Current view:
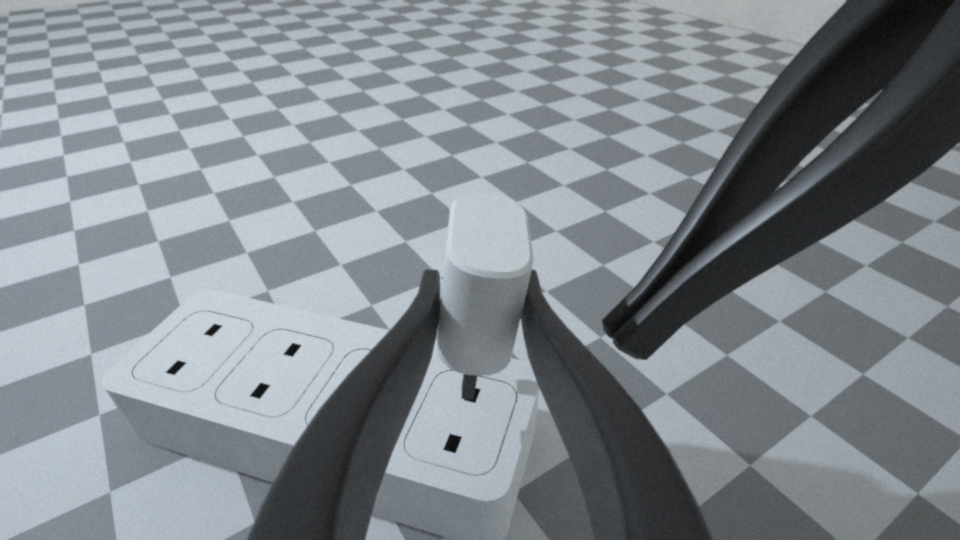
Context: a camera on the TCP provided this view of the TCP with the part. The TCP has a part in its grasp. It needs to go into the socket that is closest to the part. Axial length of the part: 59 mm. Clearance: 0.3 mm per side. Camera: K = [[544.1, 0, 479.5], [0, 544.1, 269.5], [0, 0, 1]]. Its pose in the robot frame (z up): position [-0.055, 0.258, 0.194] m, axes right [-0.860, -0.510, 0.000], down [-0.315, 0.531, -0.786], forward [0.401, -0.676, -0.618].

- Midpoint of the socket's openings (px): [462, 417]
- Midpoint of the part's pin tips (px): [467, 368]
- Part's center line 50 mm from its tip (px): [486, 253]
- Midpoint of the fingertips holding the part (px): [479, 289]
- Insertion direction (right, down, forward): [0.00, 0.79, 0.62]
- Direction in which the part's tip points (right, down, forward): [-0.12, 0.79, 0.61]

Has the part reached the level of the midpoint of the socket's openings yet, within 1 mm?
No
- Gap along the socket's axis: 17.2 mm
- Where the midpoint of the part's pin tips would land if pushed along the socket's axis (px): [468, 399]

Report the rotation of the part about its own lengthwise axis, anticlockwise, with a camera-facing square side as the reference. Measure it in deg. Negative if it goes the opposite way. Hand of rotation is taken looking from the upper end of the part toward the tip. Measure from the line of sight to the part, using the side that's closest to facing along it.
6

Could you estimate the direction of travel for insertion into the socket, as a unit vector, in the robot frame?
[0.00, 0.00, -1.00]

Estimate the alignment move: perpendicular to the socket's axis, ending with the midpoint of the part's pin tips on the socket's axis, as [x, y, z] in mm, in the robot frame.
[-2.6, 8.0, 0.0]

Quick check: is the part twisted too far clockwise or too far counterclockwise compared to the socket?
counterclockwise

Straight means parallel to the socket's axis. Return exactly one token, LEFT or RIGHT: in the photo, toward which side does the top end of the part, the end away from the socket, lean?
RIGHT

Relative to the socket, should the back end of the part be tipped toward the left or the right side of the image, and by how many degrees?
Toward the left side, 7 degrees

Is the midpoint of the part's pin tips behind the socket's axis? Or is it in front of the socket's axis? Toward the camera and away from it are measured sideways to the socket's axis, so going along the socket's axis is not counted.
Behind

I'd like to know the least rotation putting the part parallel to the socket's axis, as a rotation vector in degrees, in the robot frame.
[-4, 6, 0]
